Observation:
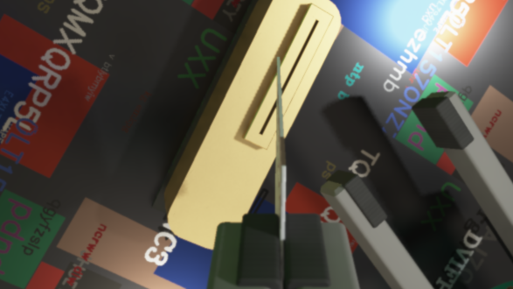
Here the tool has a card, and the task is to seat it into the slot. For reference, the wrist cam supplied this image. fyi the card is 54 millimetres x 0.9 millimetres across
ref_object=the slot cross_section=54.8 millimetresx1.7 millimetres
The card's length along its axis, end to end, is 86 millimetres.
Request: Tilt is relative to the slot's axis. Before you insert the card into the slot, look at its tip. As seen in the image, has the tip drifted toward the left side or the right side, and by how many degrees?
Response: The right side, 13 degrees
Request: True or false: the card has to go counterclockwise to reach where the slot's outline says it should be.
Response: False.
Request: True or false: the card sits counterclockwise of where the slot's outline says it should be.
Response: True.
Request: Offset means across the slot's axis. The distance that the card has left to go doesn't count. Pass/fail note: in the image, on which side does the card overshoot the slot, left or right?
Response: Left
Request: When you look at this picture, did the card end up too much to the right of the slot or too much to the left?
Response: left
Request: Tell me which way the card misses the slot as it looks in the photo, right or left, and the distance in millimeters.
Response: Left, 15 millimeters
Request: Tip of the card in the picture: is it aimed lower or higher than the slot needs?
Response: higher
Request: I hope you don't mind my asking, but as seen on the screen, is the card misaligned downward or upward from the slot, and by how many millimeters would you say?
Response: Downward, 17 mm
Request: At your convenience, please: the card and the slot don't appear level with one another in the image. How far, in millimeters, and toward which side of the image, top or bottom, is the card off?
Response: Toward the bottom, 17 mm
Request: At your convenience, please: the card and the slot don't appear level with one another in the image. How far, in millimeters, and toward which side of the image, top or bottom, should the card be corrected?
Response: Toward the top, 17 mm
